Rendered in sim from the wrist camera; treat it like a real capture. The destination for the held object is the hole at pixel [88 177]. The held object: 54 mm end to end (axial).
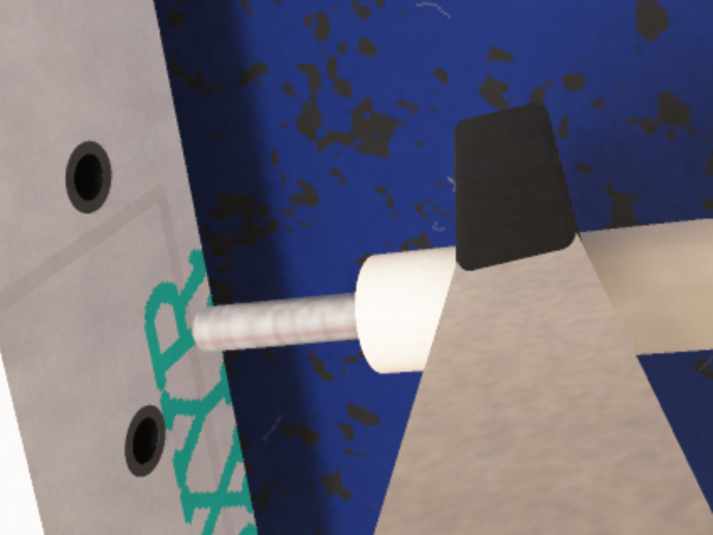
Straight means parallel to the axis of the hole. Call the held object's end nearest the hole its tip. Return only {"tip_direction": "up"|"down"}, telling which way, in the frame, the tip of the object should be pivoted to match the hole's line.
{"tip_direction": "up"}
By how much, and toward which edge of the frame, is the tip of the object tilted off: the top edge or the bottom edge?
6° toward the bottom edge
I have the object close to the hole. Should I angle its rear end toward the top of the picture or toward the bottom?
Bottom
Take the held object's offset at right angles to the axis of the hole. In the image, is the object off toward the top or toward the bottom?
Bottom
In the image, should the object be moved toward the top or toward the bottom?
Top
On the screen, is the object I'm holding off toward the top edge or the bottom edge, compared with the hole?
bottom
